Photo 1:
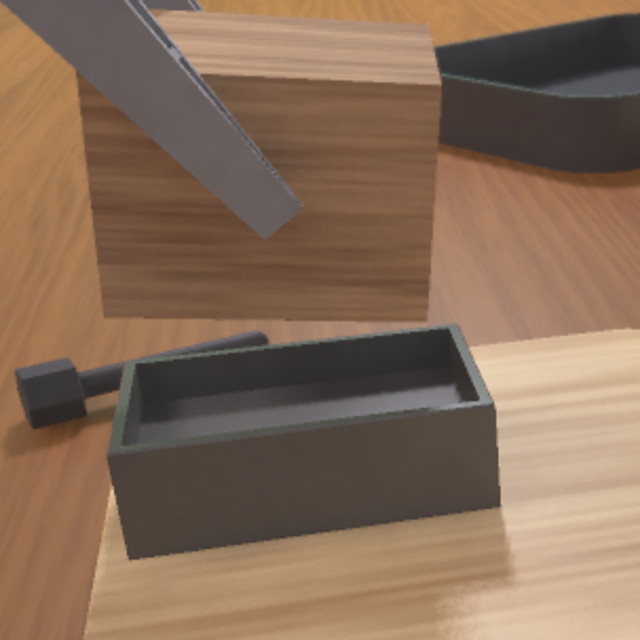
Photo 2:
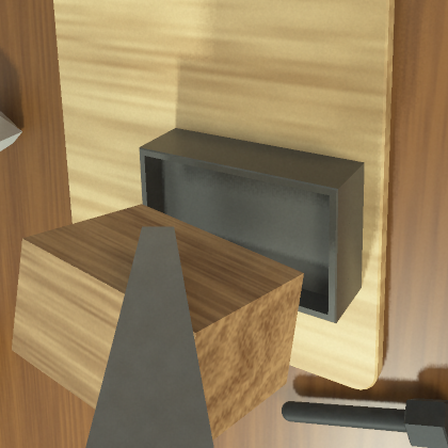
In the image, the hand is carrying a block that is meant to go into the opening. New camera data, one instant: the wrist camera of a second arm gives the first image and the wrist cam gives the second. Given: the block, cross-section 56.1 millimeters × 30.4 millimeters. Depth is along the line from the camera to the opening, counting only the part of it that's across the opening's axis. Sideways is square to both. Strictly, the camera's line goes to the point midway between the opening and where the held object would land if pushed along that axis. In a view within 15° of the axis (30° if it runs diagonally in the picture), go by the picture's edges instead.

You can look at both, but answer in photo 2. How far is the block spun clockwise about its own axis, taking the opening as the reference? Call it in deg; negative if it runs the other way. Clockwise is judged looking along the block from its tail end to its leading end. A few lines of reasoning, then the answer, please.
Across its leading end, its midline runs from x=201, y=337 to x=215, y=235
Matched to the opening, that would run from x=204, y=338 to x=212, y=234
So it's rolled about 4° clockwise
So: 4

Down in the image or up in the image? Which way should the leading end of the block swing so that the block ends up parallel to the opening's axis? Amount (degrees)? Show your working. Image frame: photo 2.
Leading end at x=208, y=286
30 mm back along its center line: x=135, y=321
If it were straight, that would be at x=144, y=346
The difference has a component of 24.6 px up in the image
At about 4.21 px/mm, that's 24.6 / 4.21 = 5.8 mm
Its tail end leans asin(5.8 / 30) = 11° that way, so its leading end points down in the image
So: 11 degrees up
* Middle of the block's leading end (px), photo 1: x=271, y=278
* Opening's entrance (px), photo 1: x=300, y=381
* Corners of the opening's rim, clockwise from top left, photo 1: x=135, y=363, x=448, y=327, x=480, y=400, x=120, y=446
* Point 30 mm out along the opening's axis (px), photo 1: x=280, y=227
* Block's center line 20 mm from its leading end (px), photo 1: x=269, y=179
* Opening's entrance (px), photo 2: x=230, y=230
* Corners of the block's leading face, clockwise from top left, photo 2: x=141, y=203, x=304, y=273, x=286, y=383, x=130, y=298
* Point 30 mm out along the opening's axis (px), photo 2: x=174, y=278
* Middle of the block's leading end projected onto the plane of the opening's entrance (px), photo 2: x=239, y=257
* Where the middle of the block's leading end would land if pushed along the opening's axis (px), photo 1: x=283, y=366

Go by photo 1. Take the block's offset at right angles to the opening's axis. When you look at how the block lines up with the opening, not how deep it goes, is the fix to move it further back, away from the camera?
No

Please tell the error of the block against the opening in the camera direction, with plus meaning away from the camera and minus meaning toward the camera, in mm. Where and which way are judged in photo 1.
+8.4 mm

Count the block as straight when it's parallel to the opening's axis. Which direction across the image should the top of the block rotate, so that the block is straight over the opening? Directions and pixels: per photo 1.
Left

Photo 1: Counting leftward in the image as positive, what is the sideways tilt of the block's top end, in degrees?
-6°
